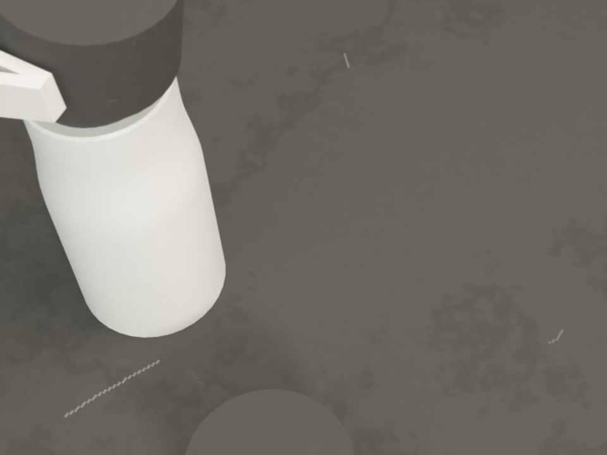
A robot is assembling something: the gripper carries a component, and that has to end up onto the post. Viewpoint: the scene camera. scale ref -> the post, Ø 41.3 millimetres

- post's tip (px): x=93, y=76
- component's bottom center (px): x=88, y=49
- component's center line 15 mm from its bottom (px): x=86, y=9
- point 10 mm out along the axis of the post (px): x=85, y=50
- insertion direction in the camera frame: [0.05, 0.55, 0.83]
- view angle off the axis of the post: 43°
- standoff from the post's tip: 11 mm
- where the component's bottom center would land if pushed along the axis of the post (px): x=97, y=77

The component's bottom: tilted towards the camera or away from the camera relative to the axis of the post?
away

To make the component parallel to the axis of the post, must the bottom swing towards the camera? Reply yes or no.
yes

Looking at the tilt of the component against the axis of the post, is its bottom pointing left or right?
left

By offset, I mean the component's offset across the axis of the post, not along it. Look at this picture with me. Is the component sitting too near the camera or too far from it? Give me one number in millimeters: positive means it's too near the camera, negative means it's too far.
+1 mm

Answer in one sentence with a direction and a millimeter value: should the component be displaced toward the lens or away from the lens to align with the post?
It should be displaced 1 mm away from the lens.

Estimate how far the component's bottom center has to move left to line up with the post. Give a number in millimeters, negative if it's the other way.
1

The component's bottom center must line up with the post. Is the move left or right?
left
